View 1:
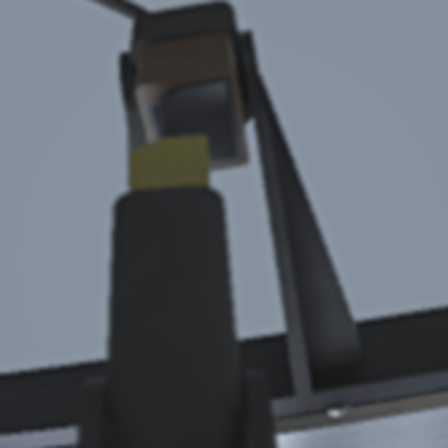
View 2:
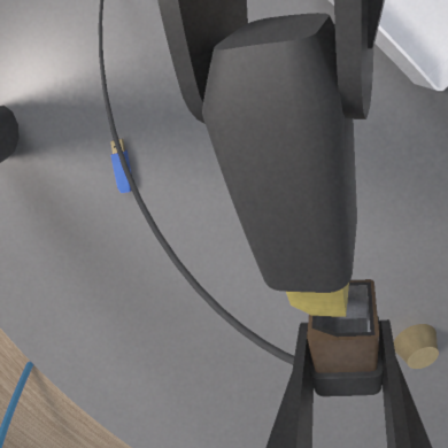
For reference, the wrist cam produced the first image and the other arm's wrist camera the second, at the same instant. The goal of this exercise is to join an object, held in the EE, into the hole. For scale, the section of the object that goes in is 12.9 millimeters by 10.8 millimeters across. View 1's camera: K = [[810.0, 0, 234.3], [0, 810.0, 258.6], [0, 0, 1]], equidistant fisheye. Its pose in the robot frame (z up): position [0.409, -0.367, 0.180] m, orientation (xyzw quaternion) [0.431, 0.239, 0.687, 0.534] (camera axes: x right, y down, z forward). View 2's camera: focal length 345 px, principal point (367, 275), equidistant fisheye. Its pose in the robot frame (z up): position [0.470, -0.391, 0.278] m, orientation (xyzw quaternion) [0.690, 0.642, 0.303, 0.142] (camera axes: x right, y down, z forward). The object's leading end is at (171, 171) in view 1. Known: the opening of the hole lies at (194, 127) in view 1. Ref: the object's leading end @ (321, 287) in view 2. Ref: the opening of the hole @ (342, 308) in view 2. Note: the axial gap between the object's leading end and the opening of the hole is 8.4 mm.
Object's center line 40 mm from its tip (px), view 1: (179, 421)
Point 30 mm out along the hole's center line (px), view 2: (334, 185)
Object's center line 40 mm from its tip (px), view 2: (285, 89)
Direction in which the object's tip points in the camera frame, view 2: [0.01, 0.59, 0.81]
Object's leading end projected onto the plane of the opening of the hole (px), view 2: (325, 314)
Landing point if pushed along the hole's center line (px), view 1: (171, 139)
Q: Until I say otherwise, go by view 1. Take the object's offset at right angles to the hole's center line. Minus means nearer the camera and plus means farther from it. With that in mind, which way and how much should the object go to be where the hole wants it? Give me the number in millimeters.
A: -2.1 mm
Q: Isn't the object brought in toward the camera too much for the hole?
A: No
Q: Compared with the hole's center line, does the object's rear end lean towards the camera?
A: No
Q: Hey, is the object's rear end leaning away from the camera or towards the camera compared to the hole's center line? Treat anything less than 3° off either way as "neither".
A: Away
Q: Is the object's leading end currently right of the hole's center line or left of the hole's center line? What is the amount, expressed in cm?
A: Left, 0.35 cm
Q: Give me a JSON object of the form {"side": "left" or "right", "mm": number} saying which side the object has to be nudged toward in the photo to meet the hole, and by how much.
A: {"side": "right", "mm": 3.5}
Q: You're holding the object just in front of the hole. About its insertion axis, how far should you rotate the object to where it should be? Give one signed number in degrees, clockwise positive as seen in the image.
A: -6°
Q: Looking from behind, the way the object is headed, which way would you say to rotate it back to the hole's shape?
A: Counterclockwise.
